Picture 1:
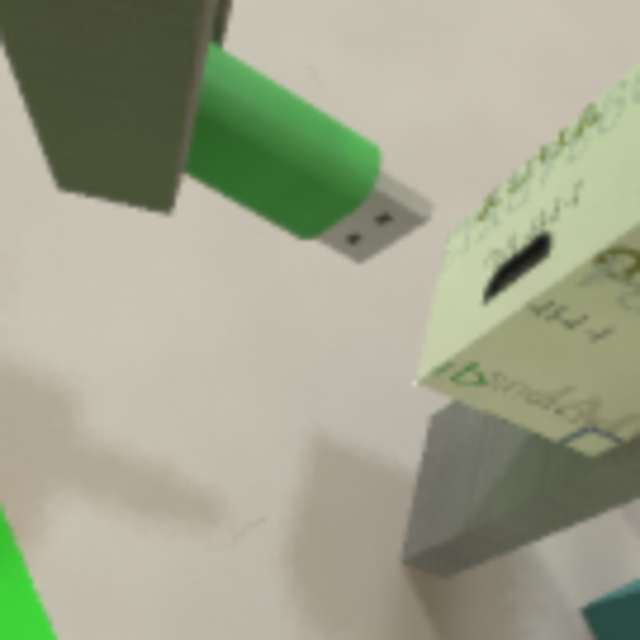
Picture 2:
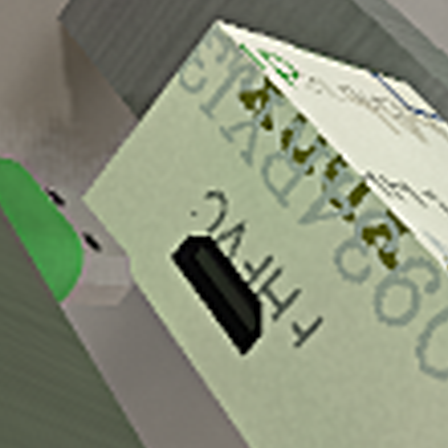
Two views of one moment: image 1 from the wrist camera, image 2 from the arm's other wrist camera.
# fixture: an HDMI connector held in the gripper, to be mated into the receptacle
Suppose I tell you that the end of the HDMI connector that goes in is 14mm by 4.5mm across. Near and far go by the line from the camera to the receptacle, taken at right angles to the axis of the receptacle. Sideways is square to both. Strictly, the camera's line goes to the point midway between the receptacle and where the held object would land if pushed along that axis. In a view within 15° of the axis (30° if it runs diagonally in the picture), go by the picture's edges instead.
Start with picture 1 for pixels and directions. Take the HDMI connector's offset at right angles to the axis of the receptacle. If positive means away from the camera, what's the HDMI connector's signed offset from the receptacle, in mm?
+2.5 mm
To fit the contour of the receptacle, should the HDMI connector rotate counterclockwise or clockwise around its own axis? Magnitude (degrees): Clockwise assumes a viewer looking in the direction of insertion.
counterclockwise, 0.7°
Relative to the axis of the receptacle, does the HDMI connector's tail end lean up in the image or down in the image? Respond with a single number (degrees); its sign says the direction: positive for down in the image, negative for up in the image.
-5.3
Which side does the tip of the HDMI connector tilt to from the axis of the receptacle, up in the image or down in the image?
down
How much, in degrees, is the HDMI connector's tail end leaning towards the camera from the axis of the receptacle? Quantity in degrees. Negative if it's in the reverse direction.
7.6
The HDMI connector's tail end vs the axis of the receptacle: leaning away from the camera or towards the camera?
towards
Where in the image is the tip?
[398, 229]
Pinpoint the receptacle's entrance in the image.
[517, 265]
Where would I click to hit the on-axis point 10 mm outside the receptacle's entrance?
[450, 235]
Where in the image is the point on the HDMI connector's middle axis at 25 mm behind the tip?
[236, 133]
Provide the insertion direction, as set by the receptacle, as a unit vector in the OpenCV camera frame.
[0.92, 0.33, 0.23]
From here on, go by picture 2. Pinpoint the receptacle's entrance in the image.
[220, 287]
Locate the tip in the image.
[90, 239]
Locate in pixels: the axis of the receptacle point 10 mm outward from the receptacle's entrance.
[148, 270]
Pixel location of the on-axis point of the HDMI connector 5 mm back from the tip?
[55, 236]
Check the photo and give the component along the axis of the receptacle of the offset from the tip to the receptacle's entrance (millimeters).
15.7 mm
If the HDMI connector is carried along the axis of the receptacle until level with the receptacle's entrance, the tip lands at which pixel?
[204, 265]
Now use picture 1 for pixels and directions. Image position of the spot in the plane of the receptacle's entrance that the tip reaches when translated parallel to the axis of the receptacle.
[502, 277]
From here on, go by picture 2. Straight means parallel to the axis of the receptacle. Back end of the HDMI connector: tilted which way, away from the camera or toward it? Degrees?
Toward the camera, 7.4°
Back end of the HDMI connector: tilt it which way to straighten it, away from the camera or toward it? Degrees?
Away from the camera, 7.4°
